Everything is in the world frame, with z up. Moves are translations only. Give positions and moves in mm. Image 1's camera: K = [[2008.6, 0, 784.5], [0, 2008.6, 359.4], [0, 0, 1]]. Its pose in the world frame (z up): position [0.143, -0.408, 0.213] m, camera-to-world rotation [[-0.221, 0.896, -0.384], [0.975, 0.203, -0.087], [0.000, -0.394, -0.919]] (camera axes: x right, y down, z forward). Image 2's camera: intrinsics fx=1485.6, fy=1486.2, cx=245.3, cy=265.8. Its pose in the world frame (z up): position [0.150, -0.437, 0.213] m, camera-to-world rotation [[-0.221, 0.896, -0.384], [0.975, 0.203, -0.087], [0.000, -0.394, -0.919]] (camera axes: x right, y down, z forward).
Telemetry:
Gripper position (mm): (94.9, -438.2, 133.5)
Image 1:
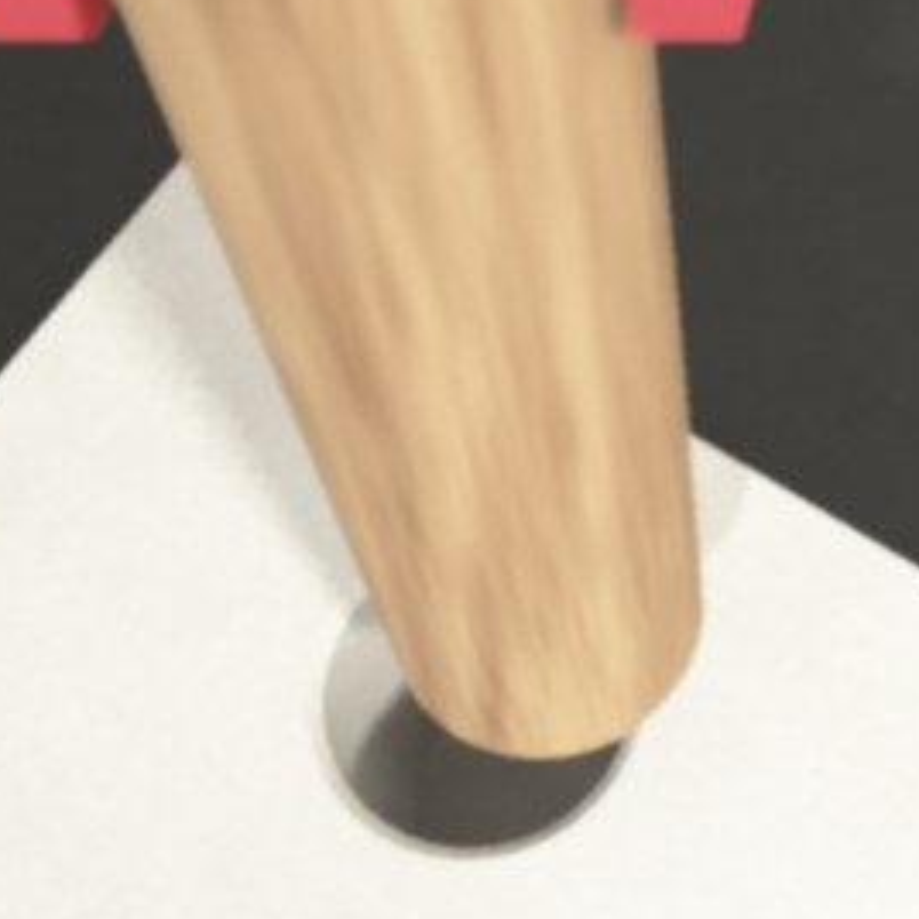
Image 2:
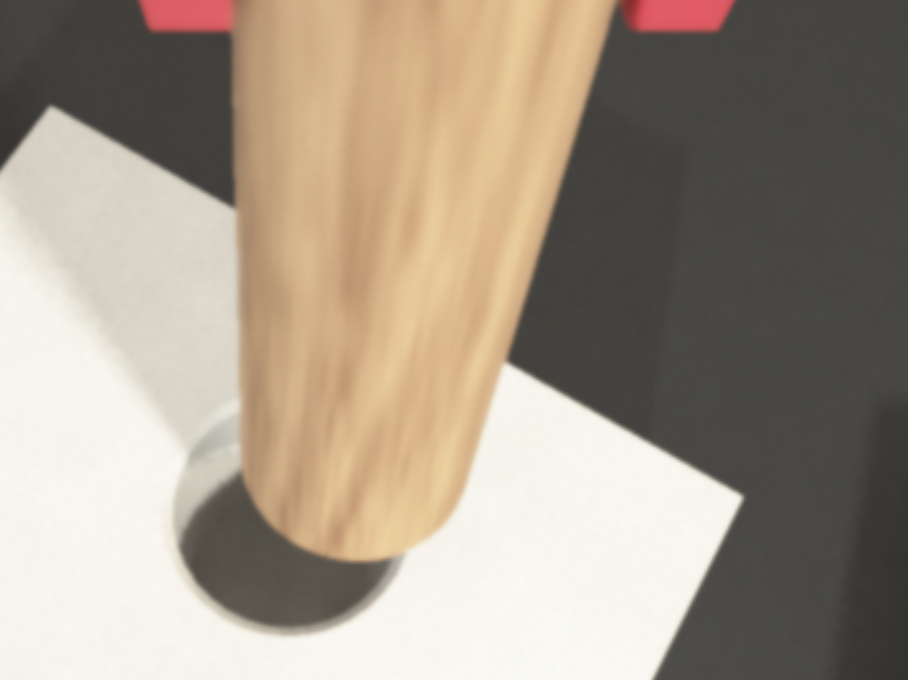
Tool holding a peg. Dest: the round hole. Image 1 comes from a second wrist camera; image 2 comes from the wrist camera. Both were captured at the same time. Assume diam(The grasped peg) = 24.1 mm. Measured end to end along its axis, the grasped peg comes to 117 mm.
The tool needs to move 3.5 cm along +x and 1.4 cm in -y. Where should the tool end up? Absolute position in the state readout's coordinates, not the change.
(129.9, -452.2, 133.5)

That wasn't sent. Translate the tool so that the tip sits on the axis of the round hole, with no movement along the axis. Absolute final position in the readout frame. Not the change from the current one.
(99.7, -444.2, 133.5)
